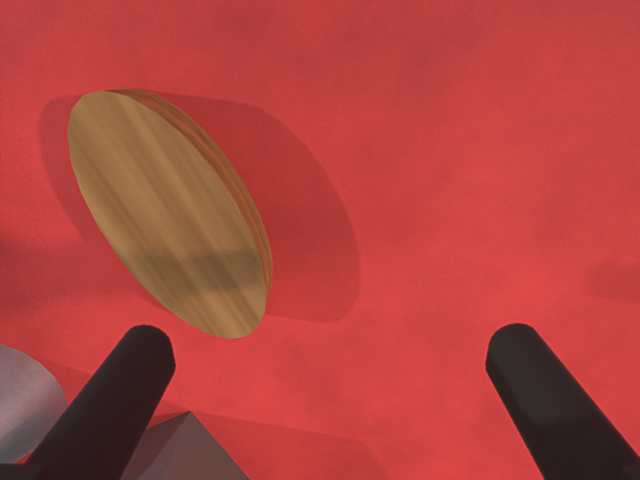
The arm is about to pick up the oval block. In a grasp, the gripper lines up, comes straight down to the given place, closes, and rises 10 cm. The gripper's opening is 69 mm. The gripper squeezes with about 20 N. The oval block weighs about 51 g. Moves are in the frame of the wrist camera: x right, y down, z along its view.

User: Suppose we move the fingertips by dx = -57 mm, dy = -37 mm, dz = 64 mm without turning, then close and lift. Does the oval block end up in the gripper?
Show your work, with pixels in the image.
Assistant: Open fingertips: (86, 208) and (266, 206)
Their height above the table: 10 mm
Way in: clear.
The fingers overlap it by 11 mm from their tips.
Width at the pads: 55 mm
Once gripped, the pads press on it about 15° from head-on.
Weight: about 51 g
Center of mass: (184, 220), 5 mm horizontally from the middle of where it's gripped
The pads can hold that.
Answer: Yes.
